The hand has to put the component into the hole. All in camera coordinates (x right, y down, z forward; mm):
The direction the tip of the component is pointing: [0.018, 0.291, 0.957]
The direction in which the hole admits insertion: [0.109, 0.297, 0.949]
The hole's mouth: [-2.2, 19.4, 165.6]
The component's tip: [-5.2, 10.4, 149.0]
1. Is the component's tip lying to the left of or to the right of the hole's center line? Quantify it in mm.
1.0 mm left
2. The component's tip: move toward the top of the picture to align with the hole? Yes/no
No
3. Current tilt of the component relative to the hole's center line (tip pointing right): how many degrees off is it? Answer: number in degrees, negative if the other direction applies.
-5
